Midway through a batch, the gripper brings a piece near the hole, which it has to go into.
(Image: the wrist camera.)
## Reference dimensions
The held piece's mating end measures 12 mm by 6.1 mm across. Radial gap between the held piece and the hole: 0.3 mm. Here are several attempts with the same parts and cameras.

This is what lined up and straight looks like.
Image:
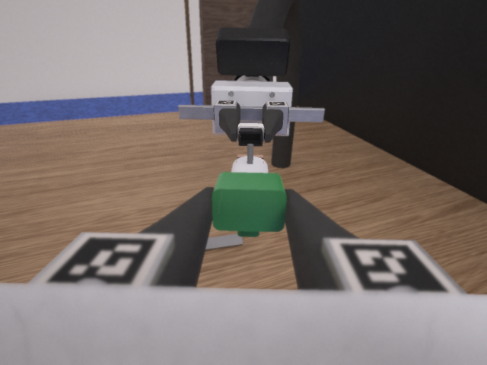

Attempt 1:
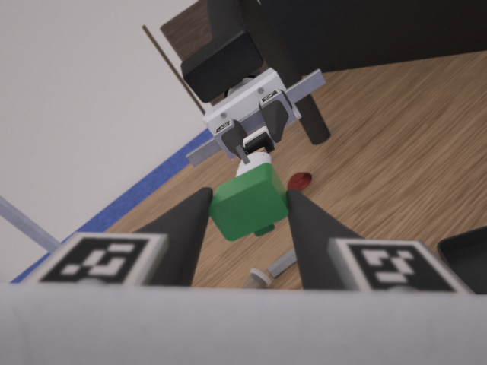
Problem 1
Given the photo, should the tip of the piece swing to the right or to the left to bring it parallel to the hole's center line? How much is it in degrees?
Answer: left, 3°
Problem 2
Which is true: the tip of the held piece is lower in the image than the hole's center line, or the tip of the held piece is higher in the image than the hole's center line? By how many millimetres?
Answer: higher, 3 mm
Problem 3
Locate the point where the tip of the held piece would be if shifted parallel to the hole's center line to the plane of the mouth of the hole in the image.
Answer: (255, 144)
